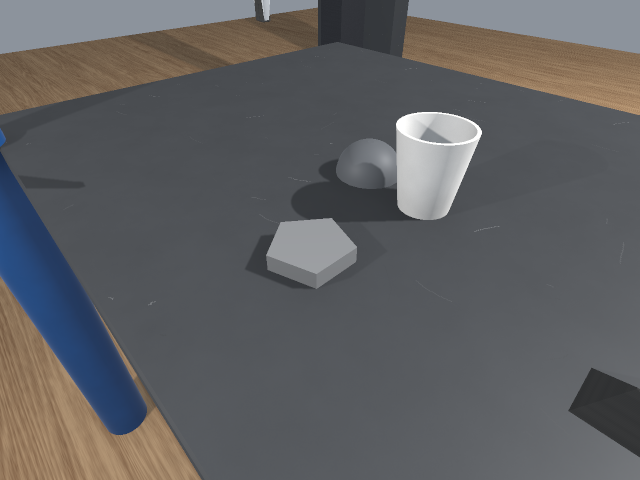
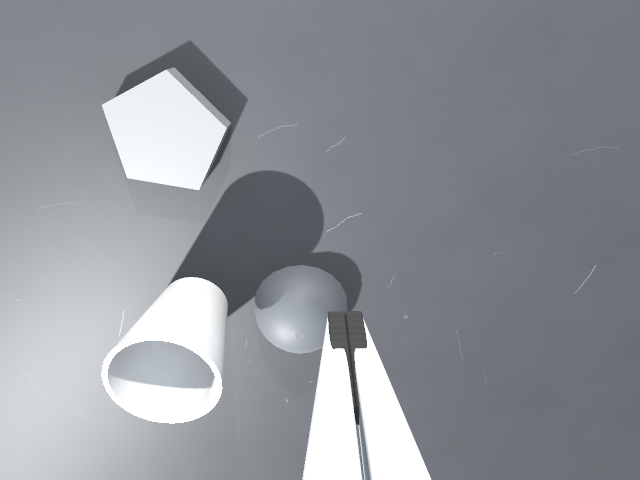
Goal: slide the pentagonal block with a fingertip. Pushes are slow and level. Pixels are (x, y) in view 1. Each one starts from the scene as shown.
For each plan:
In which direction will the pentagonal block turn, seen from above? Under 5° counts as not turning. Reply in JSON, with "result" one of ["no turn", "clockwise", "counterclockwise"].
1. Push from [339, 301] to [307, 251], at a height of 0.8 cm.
{"result": "clockwise"}
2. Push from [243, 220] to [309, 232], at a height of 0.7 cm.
{"result": "clockwise"}
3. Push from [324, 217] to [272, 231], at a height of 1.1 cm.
{"result": "counterclockwise"}
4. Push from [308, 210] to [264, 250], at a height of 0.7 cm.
{"result": "counterclockwise"}
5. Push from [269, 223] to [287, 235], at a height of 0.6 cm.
{"result": "no turn"}
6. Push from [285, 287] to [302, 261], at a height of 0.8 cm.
{"result": "no turn"}
